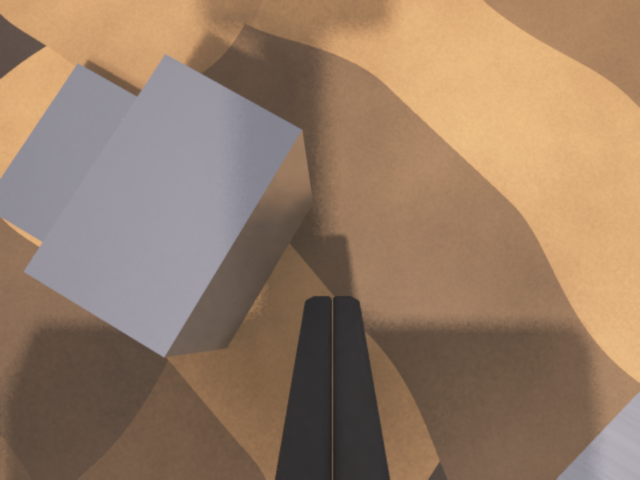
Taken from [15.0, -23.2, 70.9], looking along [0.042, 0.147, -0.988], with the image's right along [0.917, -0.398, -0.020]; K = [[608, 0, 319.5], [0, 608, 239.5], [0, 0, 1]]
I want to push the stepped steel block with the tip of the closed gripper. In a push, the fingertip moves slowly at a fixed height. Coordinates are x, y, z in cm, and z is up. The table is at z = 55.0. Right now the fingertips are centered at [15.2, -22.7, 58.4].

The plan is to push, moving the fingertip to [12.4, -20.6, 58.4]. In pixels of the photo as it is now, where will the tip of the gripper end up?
[168, 267]

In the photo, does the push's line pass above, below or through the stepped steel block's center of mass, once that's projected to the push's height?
Below it

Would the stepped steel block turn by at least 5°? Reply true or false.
true

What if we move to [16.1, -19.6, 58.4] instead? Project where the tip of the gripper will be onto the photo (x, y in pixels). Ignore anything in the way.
[310, 153]

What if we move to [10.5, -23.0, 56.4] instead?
[154, 402]

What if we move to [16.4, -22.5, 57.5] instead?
[377, 278]
